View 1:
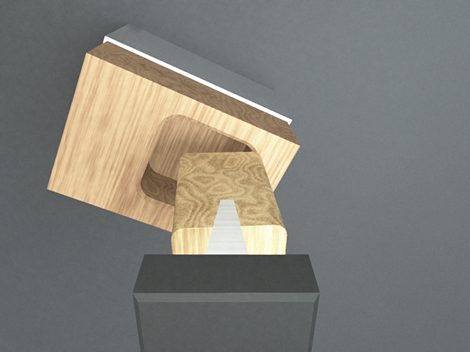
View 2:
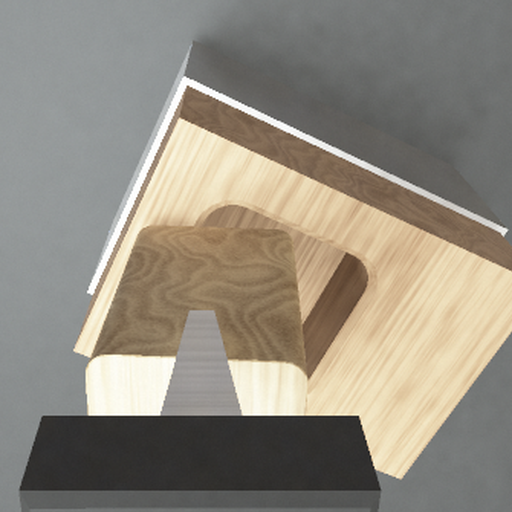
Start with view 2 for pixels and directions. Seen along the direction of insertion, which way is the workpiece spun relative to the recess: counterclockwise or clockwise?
It's spun counterclockwise.

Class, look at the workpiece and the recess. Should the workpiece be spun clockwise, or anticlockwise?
clockwise

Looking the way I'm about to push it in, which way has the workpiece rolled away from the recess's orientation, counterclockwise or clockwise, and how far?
Counterclockwise, 24°.

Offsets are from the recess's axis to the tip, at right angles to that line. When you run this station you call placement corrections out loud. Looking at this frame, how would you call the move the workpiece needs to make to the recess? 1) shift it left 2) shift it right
2

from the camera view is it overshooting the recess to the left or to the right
to the left

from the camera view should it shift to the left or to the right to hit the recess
to the right

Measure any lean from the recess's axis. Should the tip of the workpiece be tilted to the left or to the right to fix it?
The tip should be tilted to the left.

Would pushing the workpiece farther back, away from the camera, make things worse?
No

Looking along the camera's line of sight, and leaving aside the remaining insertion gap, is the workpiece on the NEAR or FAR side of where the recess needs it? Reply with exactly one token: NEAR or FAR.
NEAR
